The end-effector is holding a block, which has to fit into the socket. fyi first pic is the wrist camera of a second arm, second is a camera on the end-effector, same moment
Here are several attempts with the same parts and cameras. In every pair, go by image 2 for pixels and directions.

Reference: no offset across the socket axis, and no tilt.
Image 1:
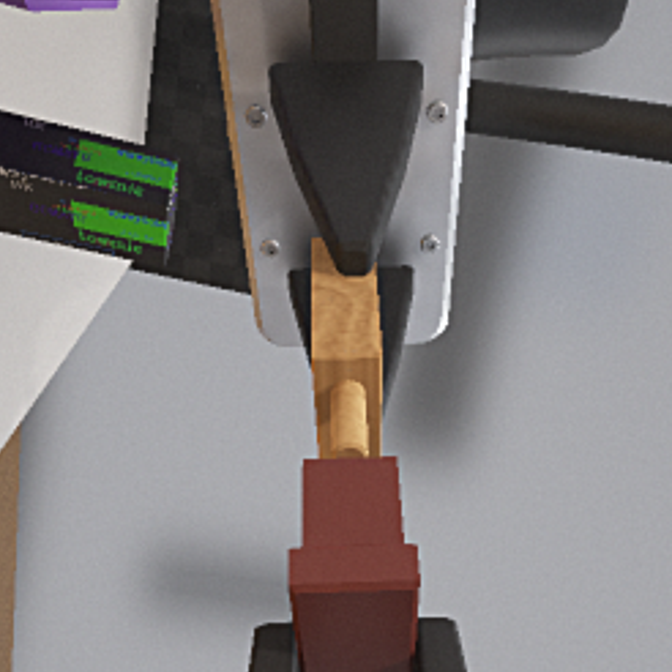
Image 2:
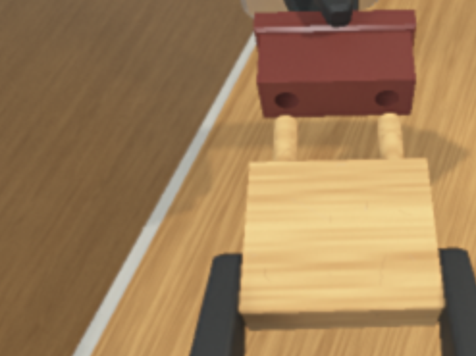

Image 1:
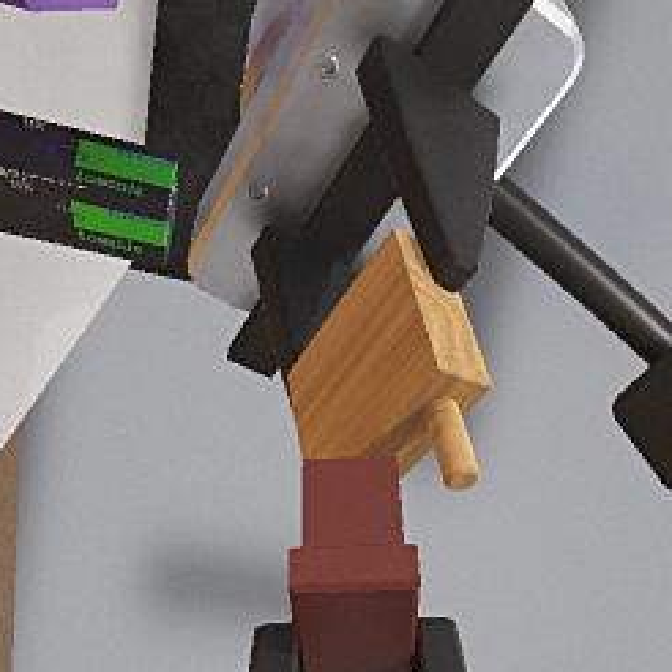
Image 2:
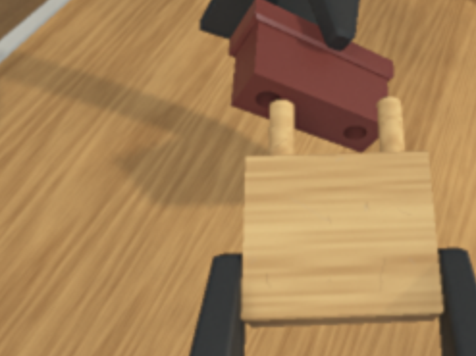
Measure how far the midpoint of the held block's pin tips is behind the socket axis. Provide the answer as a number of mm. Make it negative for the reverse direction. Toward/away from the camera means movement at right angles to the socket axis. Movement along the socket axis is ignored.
-9.0
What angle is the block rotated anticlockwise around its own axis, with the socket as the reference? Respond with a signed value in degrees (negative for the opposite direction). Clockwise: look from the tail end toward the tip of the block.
33
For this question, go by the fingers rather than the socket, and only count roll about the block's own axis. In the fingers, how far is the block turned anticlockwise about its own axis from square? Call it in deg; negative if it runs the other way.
0
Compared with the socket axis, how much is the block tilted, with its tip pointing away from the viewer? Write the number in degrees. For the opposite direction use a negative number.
-11
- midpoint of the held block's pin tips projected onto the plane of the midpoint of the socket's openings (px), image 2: (335, 93)
